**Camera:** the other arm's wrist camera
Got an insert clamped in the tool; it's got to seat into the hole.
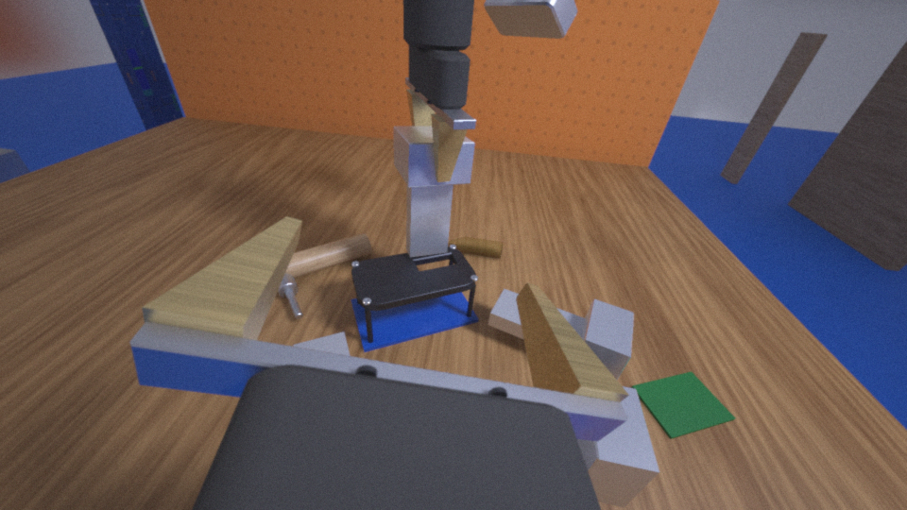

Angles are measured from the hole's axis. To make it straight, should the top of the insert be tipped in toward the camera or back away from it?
It should be tipped 3.5 degrees in toward the camera.

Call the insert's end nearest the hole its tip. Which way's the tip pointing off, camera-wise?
Toward the camera.

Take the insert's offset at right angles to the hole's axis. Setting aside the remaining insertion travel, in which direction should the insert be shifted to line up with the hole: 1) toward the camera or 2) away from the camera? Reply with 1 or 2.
1

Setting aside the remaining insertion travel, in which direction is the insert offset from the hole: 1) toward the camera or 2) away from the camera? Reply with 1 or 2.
2

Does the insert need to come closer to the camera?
Yes.

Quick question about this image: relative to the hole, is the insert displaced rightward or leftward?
It's displaced leftward.

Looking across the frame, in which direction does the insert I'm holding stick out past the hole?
To the left.
